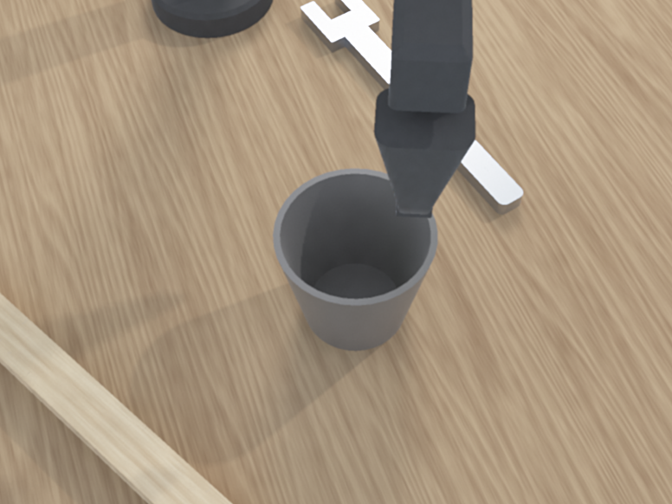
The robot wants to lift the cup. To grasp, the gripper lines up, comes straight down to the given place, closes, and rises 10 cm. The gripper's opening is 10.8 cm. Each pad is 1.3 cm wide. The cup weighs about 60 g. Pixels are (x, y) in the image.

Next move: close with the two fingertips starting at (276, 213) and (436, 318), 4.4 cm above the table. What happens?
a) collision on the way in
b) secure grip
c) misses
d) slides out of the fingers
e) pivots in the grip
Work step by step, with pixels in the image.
Way in: clear.
The fingers overlap it by 3.0 cm from their tips.
Width at the pads: 7.9 cm
Once gripped, the pads press on it head-on.
Weight: about 60 g
Center of mass: (355, 274), 0.2 cm horizontally from the middle of where it's gripped
The pads can hold that.
Answer: b
